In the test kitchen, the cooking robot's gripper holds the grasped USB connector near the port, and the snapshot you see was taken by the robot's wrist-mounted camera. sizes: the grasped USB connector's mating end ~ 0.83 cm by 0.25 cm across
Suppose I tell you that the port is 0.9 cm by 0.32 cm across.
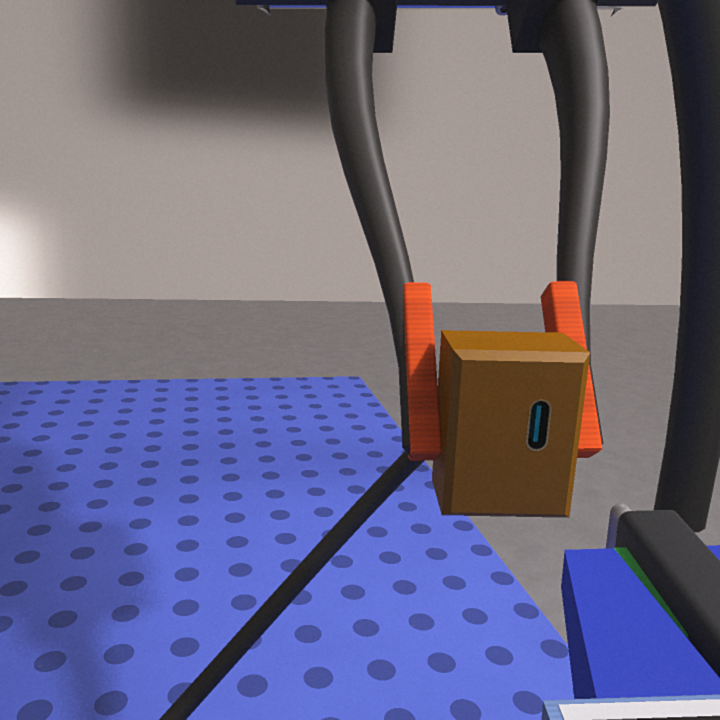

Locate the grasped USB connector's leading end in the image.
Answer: [616, 529]
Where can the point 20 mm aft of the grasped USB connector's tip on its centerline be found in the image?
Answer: [694, 639]
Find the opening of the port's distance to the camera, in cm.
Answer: 11.9 cm
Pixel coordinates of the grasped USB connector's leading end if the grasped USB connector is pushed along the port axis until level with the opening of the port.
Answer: [550, 443]
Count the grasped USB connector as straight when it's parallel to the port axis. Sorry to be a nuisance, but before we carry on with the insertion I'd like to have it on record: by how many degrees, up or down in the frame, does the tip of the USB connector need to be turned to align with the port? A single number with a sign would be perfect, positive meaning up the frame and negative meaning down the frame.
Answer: -3°
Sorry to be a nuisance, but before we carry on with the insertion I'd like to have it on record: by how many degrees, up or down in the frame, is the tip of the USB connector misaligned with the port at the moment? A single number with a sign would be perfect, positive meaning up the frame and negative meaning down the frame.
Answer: +3°
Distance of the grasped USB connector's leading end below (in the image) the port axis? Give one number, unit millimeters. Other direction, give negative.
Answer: 3
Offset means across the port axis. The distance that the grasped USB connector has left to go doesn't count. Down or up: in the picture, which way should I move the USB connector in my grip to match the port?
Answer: up
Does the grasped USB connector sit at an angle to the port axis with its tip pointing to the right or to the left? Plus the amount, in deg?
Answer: Left, 1°
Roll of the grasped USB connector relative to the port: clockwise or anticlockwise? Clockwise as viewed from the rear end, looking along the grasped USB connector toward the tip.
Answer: Anticlockwise
